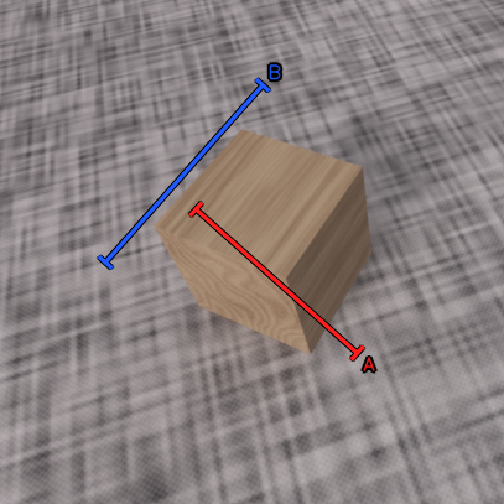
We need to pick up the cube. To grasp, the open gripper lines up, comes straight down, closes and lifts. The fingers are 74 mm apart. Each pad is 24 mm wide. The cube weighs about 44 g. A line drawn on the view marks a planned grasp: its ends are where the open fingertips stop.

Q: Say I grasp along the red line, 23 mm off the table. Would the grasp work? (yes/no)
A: yes
